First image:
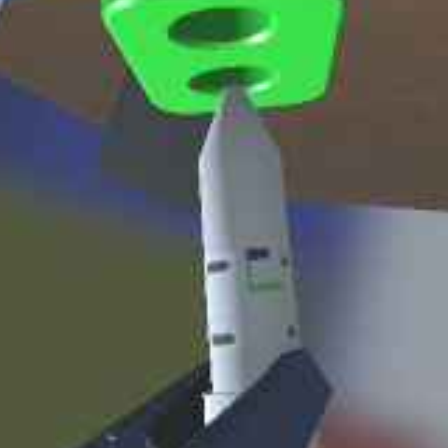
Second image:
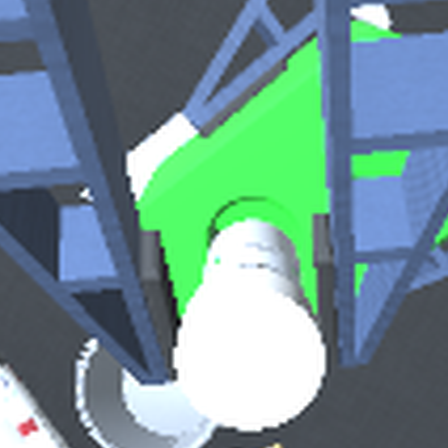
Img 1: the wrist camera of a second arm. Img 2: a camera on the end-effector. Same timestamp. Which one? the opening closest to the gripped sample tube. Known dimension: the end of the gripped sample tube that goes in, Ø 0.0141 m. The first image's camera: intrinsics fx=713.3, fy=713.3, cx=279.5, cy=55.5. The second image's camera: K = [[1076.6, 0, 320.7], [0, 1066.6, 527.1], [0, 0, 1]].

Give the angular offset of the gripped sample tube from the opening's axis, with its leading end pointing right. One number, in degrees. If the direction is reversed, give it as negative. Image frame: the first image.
0
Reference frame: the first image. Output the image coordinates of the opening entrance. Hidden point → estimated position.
(233, 81)
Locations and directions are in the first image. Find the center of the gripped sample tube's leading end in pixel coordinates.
(233, 88)
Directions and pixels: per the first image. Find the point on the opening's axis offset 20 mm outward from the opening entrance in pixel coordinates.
(242, 193)
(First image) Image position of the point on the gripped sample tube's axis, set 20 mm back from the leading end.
(243, 201)
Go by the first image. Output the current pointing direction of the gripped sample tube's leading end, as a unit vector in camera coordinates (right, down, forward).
[-0.10, -0.94, 0.34]
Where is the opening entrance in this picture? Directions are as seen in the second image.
(254, 246)
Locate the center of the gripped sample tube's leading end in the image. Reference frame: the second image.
(254, 248)
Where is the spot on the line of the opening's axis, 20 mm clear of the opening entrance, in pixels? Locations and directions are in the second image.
(253, 276)
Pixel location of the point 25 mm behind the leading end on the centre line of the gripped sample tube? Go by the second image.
(252, 287)
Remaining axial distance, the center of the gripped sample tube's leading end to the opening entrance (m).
0.001 m
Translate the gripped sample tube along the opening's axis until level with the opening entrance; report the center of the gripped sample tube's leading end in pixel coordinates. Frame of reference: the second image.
(254, 246)
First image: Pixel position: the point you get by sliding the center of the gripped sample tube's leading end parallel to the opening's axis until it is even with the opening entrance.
(233, 81)
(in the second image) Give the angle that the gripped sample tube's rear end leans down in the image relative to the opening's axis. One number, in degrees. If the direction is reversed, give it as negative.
0
